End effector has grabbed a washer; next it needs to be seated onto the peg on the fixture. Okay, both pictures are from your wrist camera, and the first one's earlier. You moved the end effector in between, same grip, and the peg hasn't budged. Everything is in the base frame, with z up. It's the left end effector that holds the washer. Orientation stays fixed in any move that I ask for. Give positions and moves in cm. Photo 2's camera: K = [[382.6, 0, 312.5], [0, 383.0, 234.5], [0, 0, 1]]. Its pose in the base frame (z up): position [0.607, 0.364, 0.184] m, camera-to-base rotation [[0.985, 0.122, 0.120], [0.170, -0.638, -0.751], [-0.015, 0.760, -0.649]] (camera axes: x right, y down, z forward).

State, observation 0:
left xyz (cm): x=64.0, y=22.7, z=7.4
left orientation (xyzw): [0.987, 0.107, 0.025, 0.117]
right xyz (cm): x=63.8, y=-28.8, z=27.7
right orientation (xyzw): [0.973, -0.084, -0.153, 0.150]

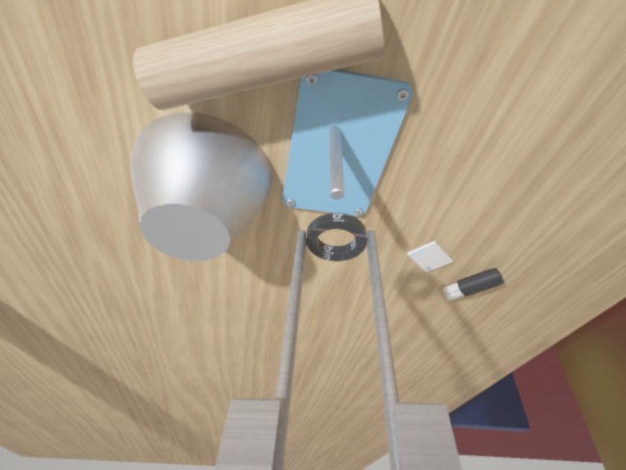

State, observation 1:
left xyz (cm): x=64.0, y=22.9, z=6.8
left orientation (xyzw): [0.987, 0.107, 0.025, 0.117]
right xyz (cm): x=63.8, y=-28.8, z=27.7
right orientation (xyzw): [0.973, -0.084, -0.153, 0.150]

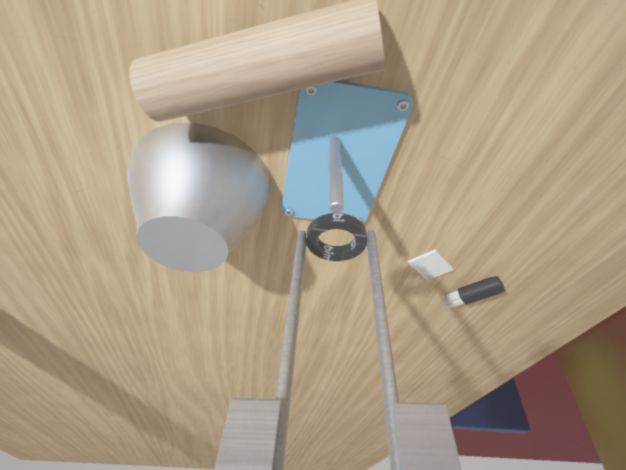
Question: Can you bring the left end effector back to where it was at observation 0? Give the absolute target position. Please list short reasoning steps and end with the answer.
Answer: Now at x=64.0, y=22.9, z=6.8
Move by x=0.0, y=-0.2, z=0.6
x: 64.0 + 0.0 = 64.0
y: 22.9 - 0.2 = 22.7
z: 6.8 + 0.6 = 7.4
Answer: x=64.0, y=22.7, z=7.4

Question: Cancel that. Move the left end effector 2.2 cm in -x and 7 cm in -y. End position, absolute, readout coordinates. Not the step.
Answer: x=61.8, y=15.9, z=6.8

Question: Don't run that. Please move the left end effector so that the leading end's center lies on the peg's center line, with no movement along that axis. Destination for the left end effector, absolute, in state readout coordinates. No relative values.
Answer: x=63.8, y=23.8, z=6.8
